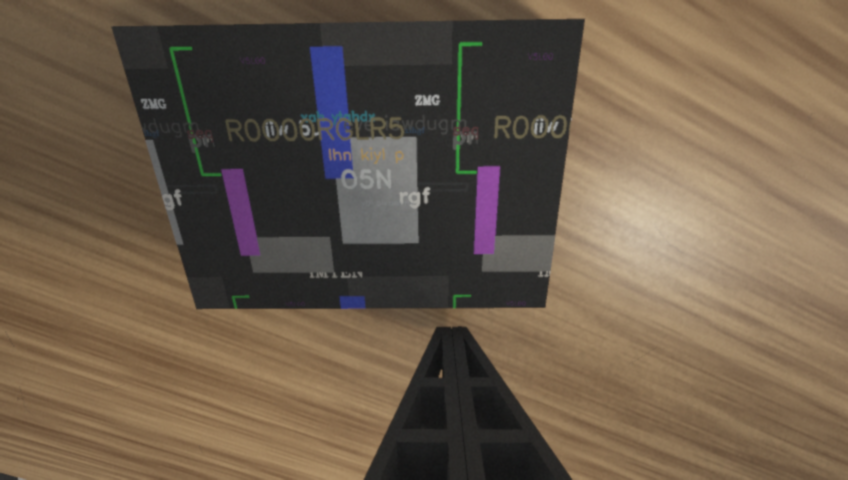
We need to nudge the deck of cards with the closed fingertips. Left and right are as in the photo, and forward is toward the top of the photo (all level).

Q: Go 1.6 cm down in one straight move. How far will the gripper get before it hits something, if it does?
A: About 0.9 cm
